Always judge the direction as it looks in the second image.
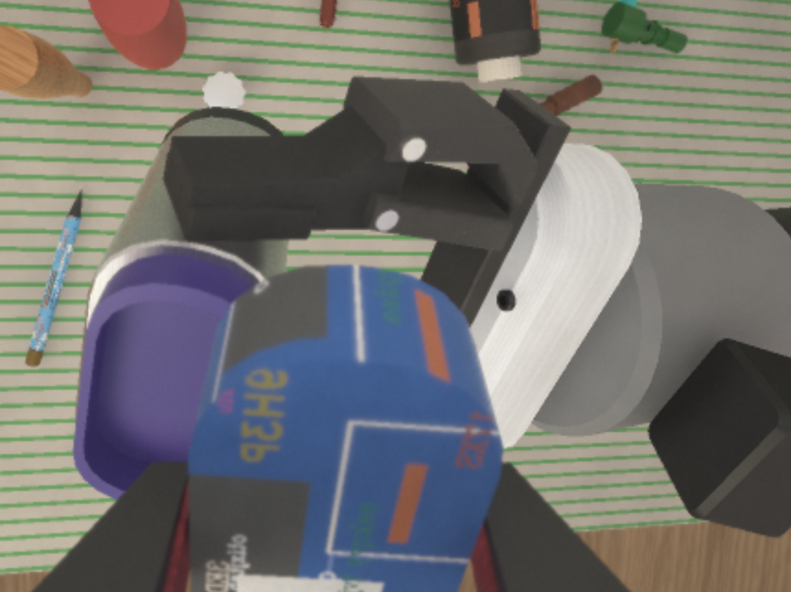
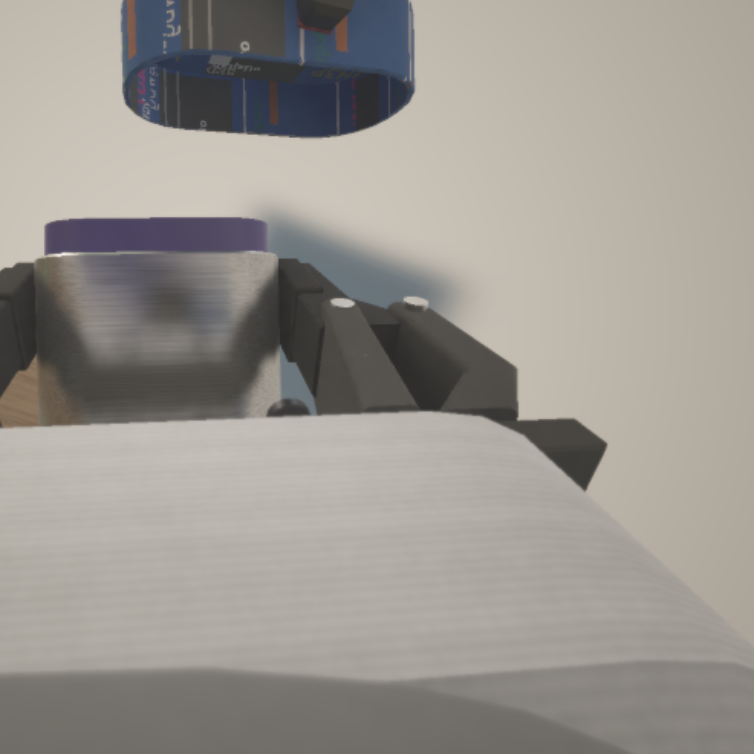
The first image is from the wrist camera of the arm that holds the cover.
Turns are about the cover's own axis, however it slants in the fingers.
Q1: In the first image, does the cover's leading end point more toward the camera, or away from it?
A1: Away

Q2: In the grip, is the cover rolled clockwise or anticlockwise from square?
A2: Anticlockwise
